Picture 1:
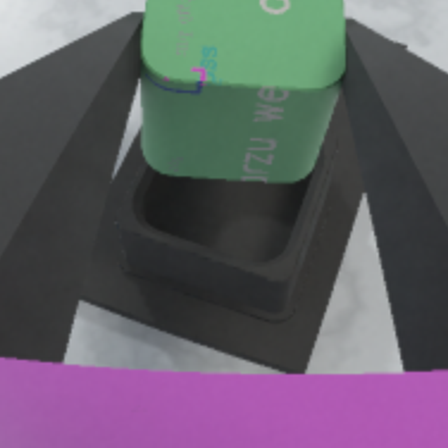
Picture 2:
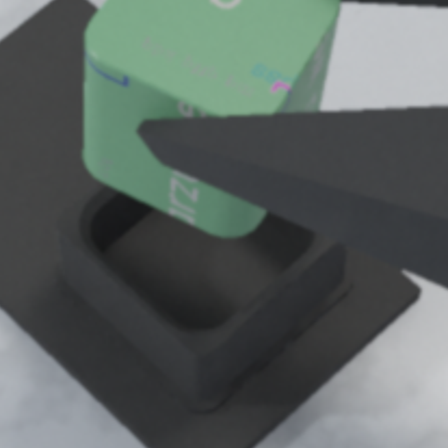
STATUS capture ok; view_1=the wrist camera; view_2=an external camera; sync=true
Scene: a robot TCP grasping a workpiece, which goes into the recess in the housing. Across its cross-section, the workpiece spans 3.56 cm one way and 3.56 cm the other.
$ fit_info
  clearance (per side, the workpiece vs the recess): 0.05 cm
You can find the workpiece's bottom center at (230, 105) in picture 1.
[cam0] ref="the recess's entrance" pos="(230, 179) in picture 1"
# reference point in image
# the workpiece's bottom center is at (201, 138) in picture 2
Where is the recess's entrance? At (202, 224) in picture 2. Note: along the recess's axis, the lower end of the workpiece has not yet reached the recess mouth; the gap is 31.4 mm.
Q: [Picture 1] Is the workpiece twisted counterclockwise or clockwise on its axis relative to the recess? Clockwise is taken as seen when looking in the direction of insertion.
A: Counterclockwise

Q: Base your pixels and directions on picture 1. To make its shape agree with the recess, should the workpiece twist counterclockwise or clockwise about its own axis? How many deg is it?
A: Clockwise, 18°

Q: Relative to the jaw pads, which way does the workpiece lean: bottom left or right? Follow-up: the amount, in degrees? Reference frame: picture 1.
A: Left, 4°

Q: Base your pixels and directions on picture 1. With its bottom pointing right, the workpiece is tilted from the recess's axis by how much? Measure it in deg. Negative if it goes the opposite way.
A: -4

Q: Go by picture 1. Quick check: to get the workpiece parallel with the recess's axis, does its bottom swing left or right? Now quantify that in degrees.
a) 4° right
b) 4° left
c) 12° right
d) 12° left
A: a

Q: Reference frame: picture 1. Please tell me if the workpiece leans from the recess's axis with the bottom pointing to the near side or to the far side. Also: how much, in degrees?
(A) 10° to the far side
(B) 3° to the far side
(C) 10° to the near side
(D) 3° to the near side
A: B
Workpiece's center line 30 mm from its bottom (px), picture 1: (244, 18)
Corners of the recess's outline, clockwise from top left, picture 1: (188, 100), (323, 141), (278, 267), (130, 217)
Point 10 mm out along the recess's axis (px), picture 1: (230, 157)
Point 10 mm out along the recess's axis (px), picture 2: (202, 198)
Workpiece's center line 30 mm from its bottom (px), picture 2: (213, 34)
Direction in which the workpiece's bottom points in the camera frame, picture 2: [-0.06, 0.42, 0.90]
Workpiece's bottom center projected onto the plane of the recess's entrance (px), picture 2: (202, 224)
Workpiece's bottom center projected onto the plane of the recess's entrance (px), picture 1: (230, 179)

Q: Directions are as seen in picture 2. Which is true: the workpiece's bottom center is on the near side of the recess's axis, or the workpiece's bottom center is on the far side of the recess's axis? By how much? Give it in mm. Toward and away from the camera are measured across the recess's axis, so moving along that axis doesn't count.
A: 0.0 mm

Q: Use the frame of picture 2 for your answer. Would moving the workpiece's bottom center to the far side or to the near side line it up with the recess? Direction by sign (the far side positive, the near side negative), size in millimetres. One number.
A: 0.0

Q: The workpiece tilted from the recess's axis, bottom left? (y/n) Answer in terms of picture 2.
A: Yes

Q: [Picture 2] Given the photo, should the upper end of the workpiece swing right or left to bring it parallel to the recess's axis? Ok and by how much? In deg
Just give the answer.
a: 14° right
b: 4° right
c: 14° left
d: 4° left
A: d
